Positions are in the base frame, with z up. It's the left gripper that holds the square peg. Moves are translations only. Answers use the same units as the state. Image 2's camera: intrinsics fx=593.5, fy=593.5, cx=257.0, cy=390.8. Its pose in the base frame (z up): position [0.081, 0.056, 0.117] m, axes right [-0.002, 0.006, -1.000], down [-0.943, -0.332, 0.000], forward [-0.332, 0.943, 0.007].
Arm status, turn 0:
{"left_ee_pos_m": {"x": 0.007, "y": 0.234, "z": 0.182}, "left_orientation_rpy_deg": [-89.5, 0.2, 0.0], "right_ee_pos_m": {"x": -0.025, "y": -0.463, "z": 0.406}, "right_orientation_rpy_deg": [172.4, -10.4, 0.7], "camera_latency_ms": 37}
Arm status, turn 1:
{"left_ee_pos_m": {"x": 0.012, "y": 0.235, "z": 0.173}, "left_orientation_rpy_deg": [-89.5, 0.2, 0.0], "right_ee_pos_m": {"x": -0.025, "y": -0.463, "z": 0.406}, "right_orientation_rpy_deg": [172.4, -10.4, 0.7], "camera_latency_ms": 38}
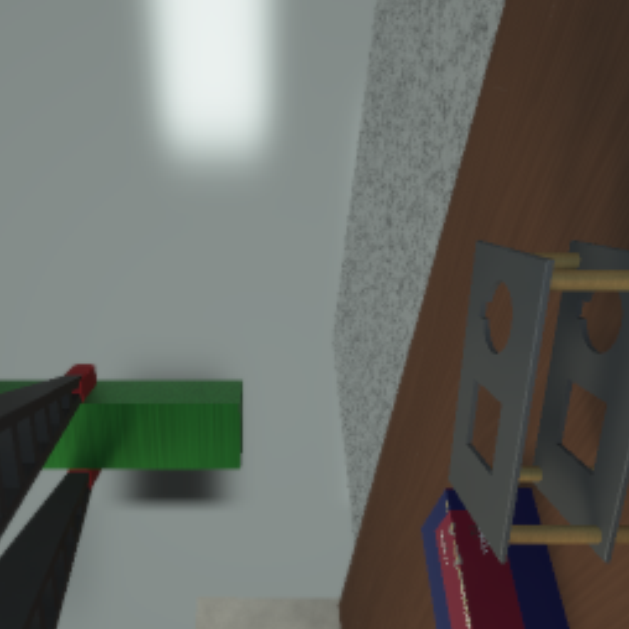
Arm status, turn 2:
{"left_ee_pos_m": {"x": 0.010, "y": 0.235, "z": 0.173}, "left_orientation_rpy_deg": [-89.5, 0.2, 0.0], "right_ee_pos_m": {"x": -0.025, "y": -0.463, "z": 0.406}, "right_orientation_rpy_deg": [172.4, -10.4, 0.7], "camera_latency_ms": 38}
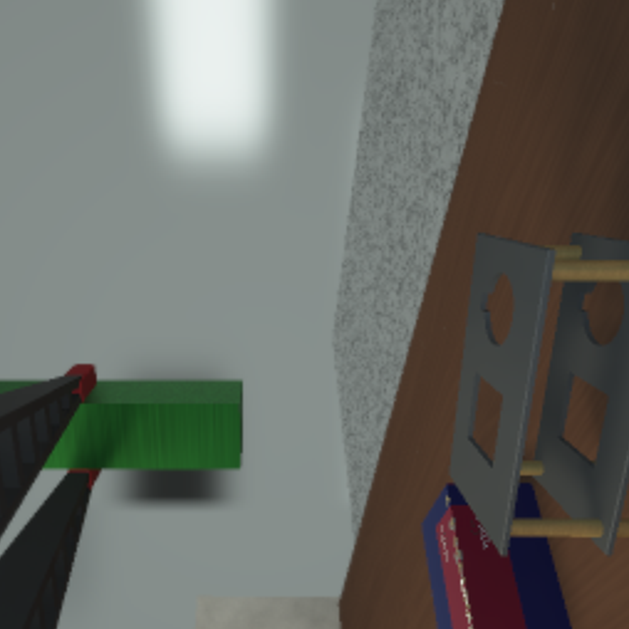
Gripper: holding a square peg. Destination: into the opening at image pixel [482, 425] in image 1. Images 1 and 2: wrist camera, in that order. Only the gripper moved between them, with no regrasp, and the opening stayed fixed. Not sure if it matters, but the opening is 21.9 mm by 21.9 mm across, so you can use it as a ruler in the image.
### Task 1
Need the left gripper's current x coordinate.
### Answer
0.010
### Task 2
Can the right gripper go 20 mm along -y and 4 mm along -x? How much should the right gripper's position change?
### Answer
{"x": -0.004, "y": -0.020, "z": 0.000}
